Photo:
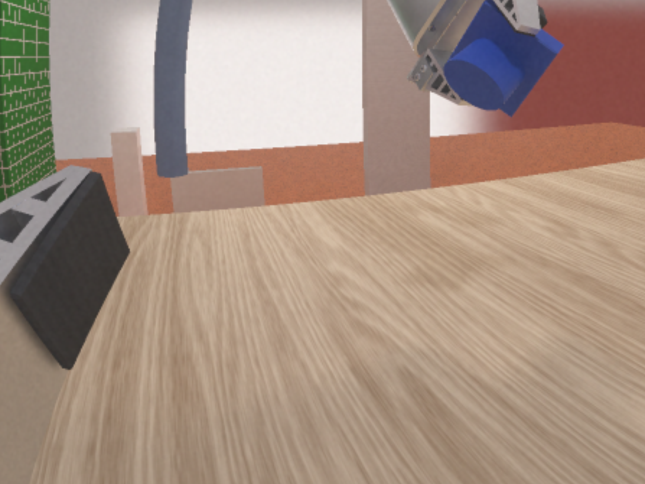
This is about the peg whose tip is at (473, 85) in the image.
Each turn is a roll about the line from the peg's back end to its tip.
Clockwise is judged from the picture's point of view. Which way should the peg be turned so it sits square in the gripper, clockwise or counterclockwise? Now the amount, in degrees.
4.2 degrees clockwise
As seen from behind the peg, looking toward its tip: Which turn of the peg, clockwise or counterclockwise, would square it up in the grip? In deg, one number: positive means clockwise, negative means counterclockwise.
-4.2
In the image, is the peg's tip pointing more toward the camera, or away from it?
Toward
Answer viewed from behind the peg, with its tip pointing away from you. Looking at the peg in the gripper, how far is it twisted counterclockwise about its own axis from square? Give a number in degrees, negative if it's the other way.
-4.2
